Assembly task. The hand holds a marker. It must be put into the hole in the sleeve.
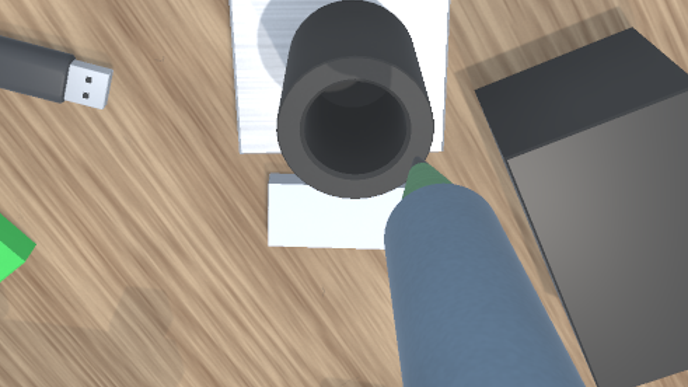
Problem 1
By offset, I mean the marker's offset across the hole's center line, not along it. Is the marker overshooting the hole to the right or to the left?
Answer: right

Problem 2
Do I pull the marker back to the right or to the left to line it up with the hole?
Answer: left

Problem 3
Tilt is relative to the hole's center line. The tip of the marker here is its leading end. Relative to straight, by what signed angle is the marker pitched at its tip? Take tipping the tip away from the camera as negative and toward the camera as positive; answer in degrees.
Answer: -10°

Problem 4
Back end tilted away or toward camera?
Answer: toward

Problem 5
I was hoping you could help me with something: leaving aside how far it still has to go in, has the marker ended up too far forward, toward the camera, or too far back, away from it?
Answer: forward

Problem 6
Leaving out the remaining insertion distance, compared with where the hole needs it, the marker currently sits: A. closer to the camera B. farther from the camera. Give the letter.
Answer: A

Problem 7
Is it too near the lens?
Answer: Yes
